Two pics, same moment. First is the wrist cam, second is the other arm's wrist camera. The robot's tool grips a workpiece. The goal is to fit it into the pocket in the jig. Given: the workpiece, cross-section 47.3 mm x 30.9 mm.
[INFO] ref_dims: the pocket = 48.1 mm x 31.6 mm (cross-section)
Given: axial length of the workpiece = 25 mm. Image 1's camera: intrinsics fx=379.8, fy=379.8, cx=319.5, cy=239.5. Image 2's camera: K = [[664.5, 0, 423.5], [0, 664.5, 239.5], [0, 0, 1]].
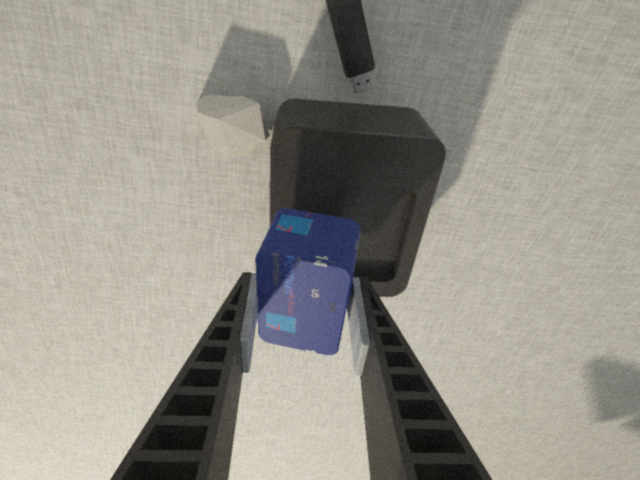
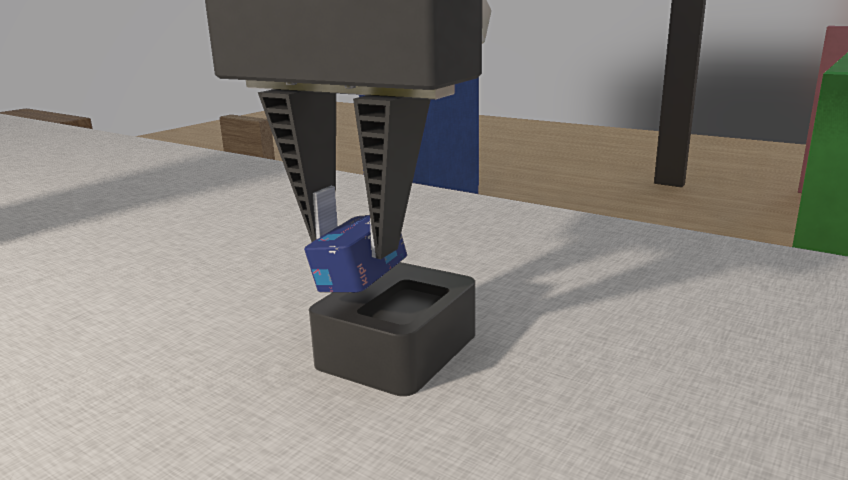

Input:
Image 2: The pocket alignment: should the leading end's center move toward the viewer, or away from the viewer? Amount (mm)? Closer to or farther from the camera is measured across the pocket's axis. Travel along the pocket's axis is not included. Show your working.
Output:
Image 2: leading end at [363, 273], pocket at [404, 300]
Image 1: leading end at [314, 261], pocket at [368, 237]
Let g be the gap along the axis, d the offset away from image 2's camera, and s the offset to the right in image 2
s ≈ -20.6 mm
In image 2 it looks 15.1 mm out along the axis: 0.9 g + 0.43 d + 0.01 s = 15.1
In image 1 it looks 4.5 mm out along the axis: 0.6 g - 0.77 d - 0.21 s = 4.5
Solving: g = 12.5 mm, d = 9.5 mm
Answer: 9.5 mm toward
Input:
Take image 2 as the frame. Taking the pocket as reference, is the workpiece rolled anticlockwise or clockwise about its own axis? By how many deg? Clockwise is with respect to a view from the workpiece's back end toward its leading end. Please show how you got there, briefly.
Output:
Across its leading end, its midline runs from [342, 273] to [386, 273]
Matched to the pocket, that would run from [342, 273] to [386, 273]
So it's rolled about 0°
Answer: 0°
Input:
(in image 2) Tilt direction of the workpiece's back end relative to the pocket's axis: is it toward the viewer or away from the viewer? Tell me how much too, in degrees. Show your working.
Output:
If it were straight, the workpiece would be seen about 67° from end-on
It's seen about 71° from end-on
Its back end leans 71 - 67 = 4° away from the viewer, so its leading end points toward the viewer
Answer: 4° away
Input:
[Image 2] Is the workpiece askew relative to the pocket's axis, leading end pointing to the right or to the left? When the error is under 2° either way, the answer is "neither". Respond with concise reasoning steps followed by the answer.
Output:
Leading end at [363, 273]
20 mm back along its center line: [353, 238]
If it were straight, that would be at [361, 237]
The difference has a component of 8.2 px to the left
At about 1.94 px/mm, that's 8.2 / 1.94 = 4.2 mm
Its back end leans asin(4.2 / 20) = 12° that way, so its leading end points to the right
Answer: Right
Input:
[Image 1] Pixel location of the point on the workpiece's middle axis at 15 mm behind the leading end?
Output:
[306, 289]
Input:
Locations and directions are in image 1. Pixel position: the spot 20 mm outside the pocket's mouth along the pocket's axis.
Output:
[375, 269]
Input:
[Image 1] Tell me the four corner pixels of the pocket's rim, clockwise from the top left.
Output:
[336, 183], [419, 188], [394, 282], [324, 279]
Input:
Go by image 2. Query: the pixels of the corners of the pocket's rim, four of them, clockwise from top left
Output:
[352, 312], [403, 278], [452, 288], [406, 326]
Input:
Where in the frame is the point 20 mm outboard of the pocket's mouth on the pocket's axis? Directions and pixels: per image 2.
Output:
[403, 265]
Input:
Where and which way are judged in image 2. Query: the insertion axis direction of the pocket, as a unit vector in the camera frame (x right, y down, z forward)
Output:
[0.03, 0.94, 0.35]
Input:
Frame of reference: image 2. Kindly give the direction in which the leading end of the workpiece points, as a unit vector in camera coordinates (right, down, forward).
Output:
[0.24, 0.92, 0.30]
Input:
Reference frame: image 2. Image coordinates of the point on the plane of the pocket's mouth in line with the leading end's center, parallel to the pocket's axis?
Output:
[365, 294]
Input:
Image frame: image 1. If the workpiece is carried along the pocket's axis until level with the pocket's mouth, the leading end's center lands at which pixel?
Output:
[313, 242]
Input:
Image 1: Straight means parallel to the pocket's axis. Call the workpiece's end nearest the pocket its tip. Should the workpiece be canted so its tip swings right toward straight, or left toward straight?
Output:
Left
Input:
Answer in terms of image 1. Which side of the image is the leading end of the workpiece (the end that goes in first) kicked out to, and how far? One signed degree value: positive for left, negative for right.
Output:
-13°
